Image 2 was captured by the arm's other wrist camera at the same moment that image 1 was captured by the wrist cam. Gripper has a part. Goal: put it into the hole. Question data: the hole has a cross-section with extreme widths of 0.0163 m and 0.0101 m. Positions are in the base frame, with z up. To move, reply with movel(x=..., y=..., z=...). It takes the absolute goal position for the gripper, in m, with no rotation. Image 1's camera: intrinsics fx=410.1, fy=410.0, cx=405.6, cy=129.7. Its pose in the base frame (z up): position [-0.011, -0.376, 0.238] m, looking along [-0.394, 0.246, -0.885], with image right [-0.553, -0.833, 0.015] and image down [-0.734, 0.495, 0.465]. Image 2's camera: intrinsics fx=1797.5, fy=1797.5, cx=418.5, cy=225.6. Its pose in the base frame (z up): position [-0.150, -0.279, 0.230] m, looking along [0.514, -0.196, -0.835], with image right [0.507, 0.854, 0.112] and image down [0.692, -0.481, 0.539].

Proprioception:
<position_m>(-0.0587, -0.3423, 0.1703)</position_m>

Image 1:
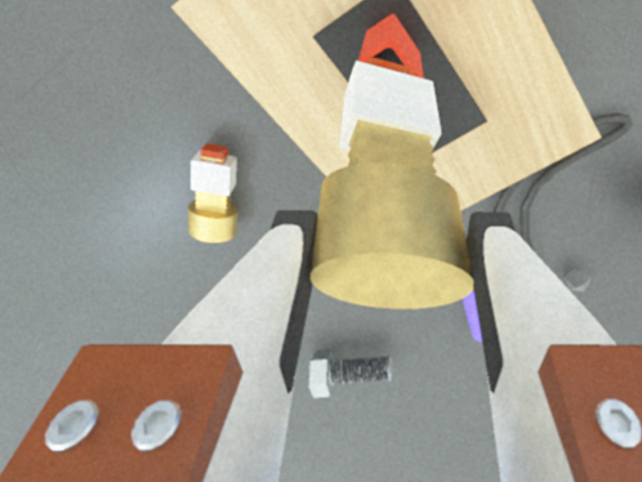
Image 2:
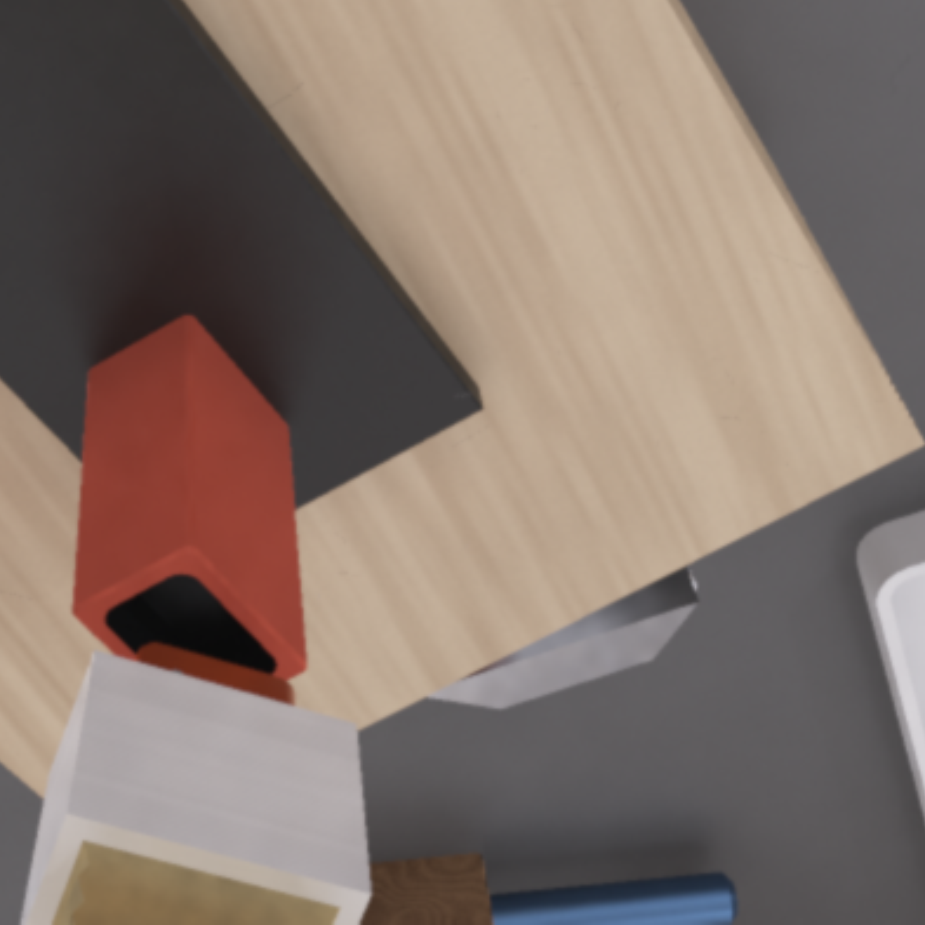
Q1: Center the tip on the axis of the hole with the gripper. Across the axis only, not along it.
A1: movel(x=-0.0609, y=-0.3422, z=0.1703)
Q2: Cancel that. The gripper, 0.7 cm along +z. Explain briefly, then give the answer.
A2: Now at (-0.0587, -0.3423, 0.1703)
Move by (0.0000, 0.0000, 0.0070)
x: -0.0587 + 0.0000 = -0.0587
y: -0.3423 + 0.0000 = -0.3423
z: 0.1703 + 0.0070 = 0.1773
Final answer: movel(x=-0.0587, y=-0.3423, z=0.1773)
